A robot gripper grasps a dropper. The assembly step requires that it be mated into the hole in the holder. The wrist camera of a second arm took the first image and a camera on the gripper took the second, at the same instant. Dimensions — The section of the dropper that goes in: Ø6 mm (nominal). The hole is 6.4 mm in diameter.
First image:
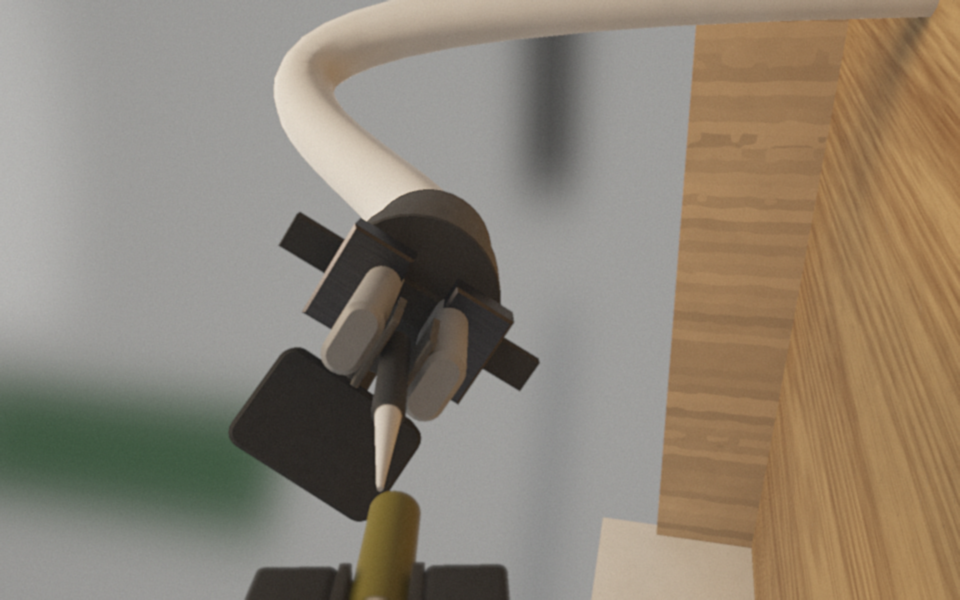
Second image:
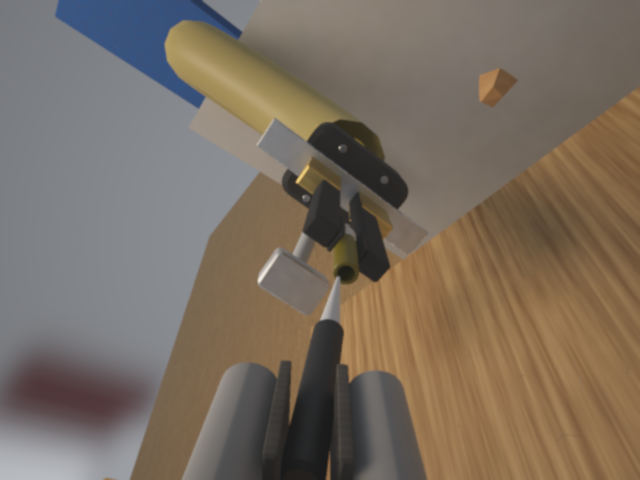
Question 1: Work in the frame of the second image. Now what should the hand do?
Swing the dropper's tail end 5 deg right and 2 deg toward the camera, pivoting on its tip. Move the dropper 2.6 mm right and 2.9 mm away from the camera. Then push it straight in.
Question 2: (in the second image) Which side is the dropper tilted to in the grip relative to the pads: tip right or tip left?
Right
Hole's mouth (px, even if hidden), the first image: (395, 512)
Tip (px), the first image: (379, 488)
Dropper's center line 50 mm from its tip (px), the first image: (393, 371)
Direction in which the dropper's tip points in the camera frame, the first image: [0.06, 0.37, -0.93]
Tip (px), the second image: (338, 278)
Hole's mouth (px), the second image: (346, 273)
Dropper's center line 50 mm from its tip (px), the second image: (316, 396)
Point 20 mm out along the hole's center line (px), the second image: (346, 302)
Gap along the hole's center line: 9.3 mm
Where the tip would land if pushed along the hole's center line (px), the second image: (338, 266)
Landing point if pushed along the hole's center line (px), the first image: (374, 516)
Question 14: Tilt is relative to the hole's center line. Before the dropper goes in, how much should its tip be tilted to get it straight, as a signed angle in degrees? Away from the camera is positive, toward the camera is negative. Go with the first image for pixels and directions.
-4°
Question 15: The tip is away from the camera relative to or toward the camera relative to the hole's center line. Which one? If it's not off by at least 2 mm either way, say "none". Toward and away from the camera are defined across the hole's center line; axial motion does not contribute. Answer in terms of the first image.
none
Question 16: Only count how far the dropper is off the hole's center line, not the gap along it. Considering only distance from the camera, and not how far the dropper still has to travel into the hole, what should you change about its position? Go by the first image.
Move it closer to the camera
